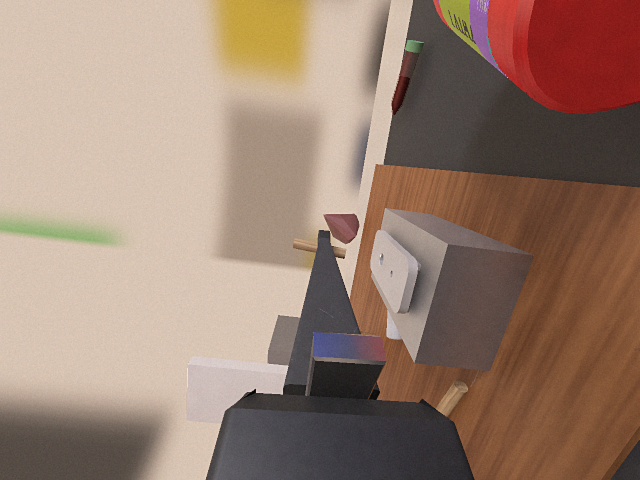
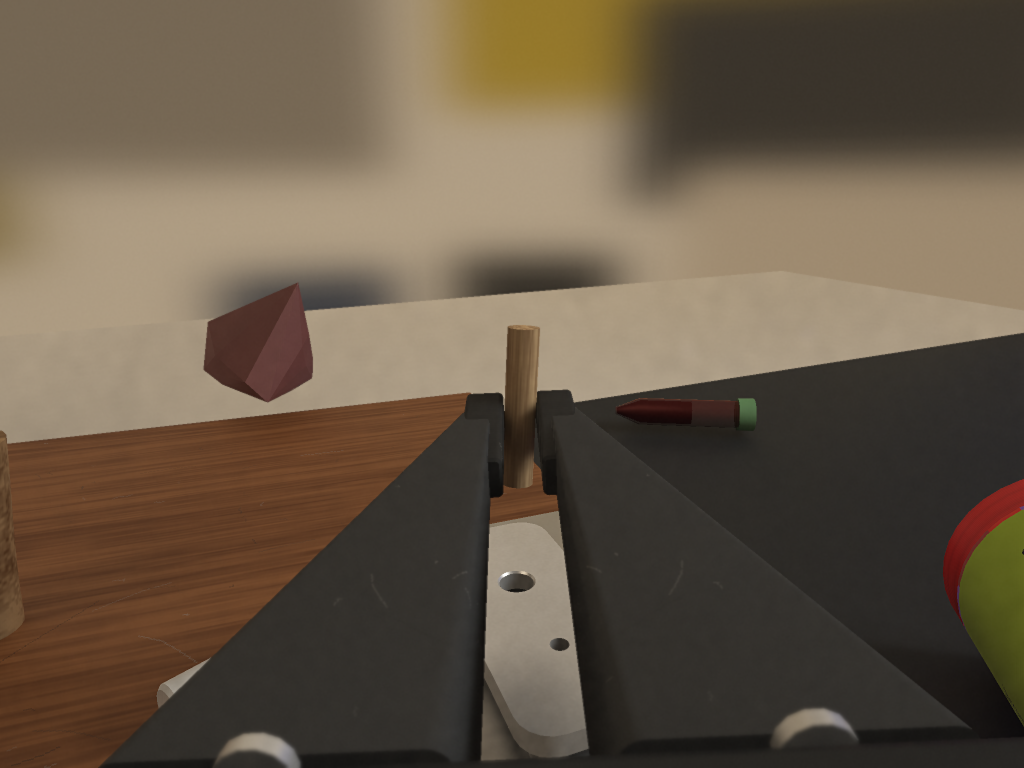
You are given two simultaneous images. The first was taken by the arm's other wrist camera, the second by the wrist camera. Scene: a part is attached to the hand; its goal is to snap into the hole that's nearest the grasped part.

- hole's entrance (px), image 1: [381, 259]
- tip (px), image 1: [345, 253]
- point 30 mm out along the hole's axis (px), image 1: [335, 253]
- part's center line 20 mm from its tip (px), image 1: [314, 247]
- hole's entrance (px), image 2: [516, 581]
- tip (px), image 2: [517, 482]
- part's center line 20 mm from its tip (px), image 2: [521, 391]
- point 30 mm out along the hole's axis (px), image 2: [515, 456]
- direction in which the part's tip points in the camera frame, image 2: [-0.04, 0.98, 0.22]
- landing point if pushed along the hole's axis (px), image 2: [518, 579]
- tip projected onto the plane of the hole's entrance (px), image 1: [381, 258]
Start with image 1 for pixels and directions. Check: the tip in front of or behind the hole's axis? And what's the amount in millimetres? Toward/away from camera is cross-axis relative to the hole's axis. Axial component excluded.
0.3 mm behind
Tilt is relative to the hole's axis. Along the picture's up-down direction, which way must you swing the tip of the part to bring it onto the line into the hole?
Upward
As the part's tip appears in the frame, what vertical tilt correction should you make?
Tip tilted up
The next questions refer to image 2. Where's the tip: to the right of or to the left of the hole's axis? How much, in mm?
0.3 mm right
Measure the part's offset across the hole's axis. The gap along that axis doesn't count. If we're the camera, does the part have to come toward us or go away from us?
toward us
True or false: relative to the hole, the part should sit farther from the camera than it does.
False
